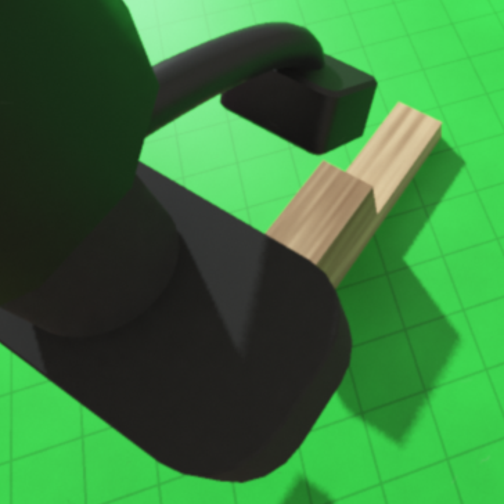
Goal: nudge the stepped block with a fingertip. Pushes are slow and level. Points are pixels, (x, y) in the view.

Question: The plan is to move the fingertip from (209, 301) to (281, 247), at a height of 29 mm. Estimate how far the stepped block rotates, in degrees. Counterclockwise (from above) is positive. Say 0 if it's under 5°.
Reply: 0
